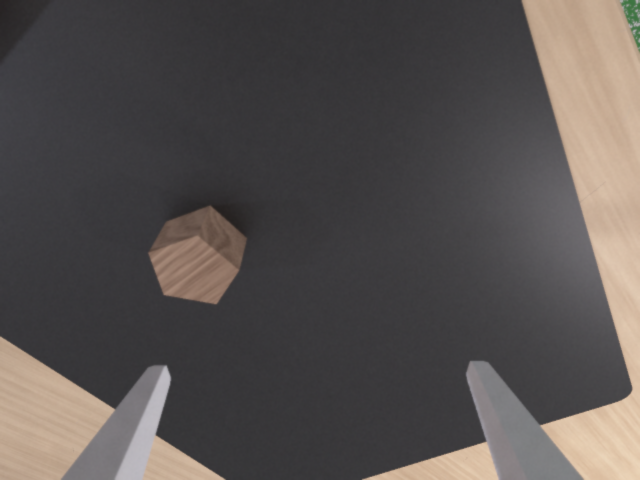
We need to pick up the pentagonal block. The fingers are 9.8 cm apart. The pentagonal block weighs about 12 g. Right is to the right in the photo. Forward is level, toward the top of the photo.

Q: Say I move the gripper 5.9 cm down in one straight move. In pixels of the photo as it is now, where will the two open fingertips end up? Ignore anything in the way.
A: (207, 261) and (426, 258)

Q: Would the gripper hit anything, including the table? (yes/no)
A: yes

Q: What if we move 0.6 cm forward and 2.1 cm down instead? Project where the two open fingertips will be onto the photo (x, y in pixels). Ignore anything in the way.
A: (182, 312) and (452, 308)

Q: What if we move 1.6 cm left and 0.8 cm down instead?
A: (128, 353) and (415, 349)

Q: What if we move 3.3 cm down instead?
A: (193, 300) and (441, 297)

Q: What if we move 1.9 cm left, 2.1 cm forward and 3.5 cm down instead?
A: (132, 256) and (398, 252)
